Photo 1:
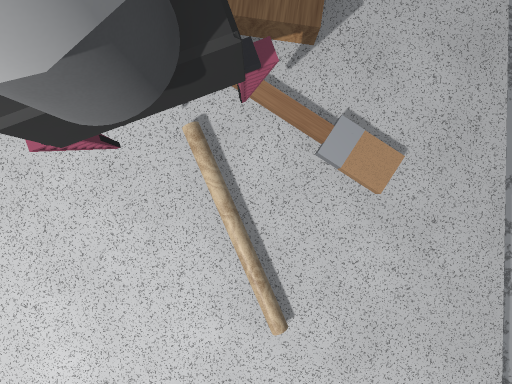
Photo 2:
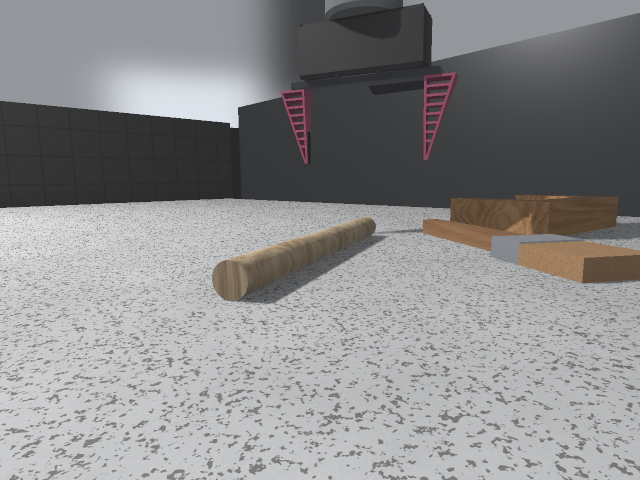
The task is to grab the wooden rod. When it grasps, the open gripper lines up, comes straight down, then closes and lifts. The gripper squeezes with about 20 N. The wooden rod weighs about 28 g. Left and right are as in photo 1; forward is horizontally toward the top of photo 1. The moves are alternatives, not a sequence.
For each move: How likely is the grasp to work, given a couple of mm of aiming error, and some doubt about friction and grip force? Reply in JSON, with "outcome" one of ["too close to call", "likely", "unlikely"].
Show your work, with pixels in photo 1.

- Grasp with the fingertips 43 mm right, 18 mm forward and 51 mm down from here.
Open fingertips: (191, 135) and (288, 100)
Their height above the table: 12 mm
Way in: a finger hits the wooden rod at (190, 132).
Answer: {"outcome": "unlikely"}

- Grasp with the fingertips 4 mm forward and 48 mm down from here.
Open fingertips: (145, 149) and (242, 114)
Their height above the table: 15 mm
Way in: clear.
The fingers overlap it by 2 mm from their tips.
They meet a corner or a slope.
That's too steep for friction to hold.
Answer: {"outcome": "unlikely"}

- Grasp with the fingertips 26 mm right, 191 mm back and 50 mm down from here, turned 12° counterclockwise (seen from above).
Open fingertips: (178, 368) and (266, 312)
Their height above the table: 13 mm
Way in: a finger hits the wooden rod at (271, 314).
Answer: {"outcome": "unlikely"}

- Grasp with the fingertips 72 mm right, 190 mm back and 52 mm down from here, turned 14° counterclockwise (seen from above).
Open fingertips: (228, 368) and (313, 310)
Their height above the table: 11 mm
Way in: clear.
The fingers overlap it by 5 mm from their tips.
They only catch its edge, so the first finger pushes it aside.
Answer: {"outcome": "unlikely"}

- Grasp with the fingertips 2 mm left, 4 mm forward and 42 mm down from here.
Open fingertips: (141, 149) and (241, 112)
Their height above the table: 20 mm
Way in: clear.
Between the pads: nothing. They close 4 mm short of it.
Answer: {"outcome": "unlikely"}

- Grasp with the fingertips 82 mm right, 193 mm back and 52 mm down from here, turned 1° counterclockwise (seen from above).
Open fingertips: (234, 361) and (330, 323)
Their height above the table: 11 mm
Way in: clear.
Between the pads: nothing. They close 8 mm to the side of it.
Answer: {"outcome": "unlikely"}
